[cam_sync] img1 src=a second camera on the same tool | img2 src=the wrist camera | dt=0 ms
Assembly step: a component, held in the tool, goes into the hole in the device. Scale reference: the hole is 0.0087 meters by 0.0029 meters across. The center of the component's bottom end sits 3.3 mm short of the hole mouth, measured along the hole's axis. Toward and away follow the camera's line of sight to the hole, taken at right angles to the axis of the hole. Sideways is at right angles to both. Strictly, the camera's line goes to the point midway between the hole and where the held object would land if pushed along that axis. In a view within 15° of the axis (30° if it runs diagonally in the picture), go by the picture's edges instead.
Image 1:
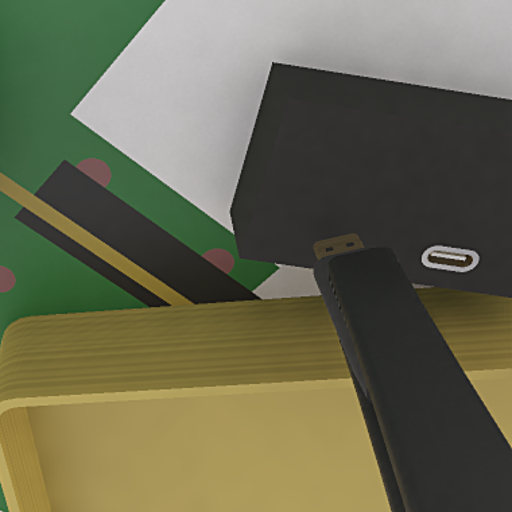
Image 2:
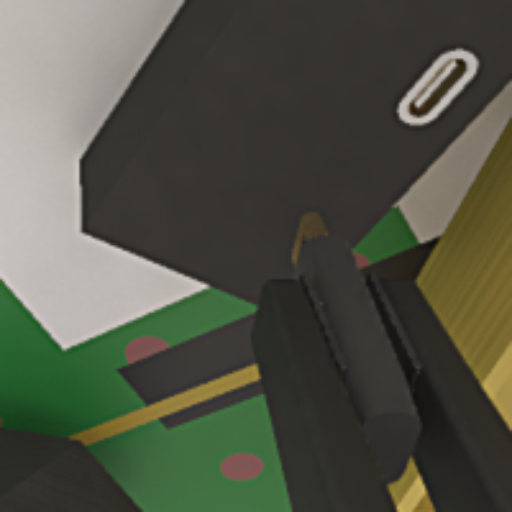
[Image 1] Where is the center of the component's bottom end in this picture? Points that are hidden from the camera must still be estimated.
[335, 241]
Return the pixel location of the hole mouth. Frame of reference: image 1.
[450, 258]
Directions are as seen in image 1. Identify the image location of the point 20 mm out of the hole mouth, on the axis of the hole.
[492, 327]
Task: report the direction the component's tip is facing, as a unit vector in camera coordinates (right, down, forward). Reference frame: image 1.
[-0.01, -0.56, 0.83]
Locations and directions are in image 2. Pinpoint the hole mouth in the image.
[437, 88]
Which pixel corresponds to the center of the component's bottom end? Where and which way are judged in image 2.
[305, 237]
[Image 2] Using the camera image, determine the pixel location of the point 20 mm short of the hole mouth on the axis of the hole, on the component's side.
[489, 188]
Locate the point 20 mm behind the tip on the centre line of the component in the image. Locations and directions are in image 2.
[343, 341]
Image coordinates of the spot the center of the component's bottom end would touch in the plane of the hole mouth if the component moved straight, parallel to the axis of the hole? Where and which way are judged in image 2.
[301, 221]
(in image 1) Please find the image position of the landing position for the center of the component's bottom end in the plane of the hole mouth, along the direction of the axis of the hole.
[331, 232]
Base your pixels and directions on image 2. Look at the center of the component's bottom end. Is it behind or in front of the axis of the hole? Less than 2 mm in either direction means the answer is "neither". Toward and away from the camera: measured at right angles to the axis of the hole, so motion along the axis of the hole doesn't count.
Behind
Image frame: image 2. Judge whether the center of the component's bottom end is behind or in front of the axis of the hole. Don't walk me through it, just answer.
Behind
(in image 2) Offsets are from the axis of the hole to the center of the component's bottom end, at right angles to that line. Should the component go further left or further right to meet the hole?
right
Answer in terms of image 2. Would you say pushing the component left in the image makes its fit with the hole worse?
Yes
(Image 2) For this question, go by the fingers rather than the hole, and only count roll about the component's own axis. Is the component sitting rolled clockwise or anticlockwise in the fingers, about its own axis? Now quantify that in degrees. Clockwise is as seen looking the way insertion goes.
0 degrees
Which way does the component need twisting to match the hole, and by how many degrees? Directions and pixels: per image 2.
Clockwise, 24°
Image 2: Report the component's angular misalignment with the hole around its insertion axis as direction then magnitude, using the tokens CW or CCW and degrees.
CCW 24
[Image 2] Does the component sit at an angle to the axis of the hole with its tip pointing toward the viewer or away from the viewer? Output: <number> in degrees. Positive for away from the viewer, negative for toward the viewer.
1
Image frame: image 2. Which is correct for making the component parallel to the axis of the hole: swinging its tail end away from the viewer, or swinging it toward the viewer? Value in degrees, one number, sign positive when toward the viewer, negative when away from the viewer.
-1
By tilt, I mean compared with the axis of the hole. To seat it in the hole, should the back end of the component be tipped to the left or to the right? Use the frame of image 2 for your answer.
left
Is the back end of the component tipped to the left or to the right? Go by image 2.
right
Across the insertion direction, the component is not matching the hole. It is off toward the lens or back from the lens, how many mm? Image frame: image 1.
Toward the lens, 17.2 mm.
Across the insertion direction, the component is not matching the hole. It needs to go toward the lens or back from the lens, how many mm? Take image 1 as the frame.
Back from the lens, 17.2 mm.
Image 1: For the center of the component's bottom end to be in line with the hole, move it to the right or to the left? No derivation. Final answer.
Right
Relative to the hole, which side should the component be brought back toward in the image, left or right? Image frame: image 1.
Right
